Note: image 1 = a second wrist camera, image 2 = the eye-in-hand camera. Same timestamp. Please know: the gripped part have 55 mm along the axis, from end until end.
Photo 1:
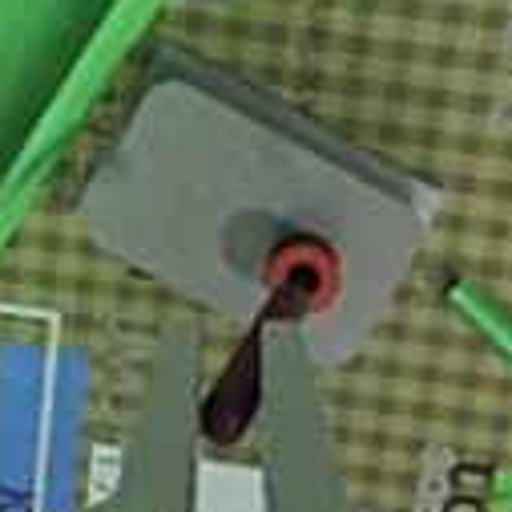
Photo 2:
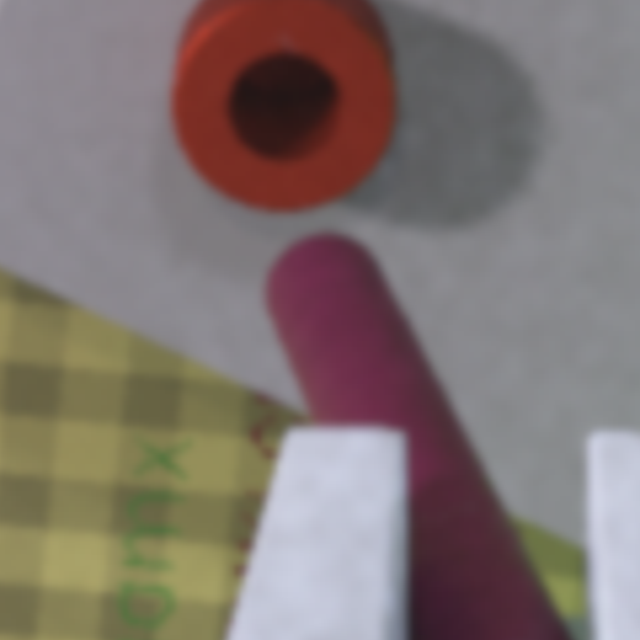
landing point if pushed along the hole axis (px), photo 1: [292, 260]
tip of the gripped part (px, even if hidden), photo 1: [290, 299]

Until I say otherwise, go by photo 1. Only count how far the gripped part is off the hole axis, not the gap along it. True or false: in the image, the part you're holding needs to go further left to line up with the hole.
False

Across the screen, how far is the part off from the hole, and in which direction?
2.3 mm to the left
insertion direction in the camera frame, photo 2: [-0.05, -0.24, 0.97]
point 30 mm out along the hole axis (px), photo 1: [302, 334]
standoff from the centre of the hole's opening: 0.0234 m
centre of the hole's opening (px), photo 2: [284, 106]

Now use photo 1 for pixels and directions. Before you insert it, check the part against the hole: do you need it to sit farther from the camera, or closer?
Farther

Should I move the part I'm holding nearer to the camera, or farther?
I should move it farther.
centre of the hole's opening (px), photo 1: [302, 280]
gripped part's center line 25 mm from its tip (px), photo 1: [264, 346]
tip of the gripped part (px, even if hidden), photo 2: [321, 284]
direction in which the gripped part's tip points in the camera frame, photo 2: [-0.21, -0.26, 0.94]

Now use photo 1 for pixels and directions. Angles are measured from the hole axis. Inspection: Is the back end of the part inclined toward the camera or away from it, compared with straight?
The back end is inclined 2° toward the camera.

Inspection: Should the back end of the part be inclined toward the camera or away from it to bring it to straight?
The back end should be inclined 2° away from the camera.
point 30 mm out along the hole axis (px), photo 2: [283, 254]
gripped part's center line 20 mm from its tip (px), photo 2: [383, 416]

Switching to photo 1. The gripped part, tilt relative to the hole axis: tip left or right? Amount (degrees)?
9° right

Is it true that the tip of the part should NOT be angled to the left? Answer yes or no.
no
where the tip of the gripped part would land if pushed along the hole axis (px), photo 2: [318, 166]

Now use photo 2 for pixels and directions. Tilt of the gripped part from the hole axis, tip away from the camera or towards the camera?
towards

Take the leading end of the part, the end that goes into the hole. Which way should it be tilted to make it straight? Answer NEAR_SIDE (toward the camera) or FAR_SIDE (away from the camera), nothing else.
FAR_SIDE

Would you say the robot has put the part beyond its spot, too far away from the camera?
Yes
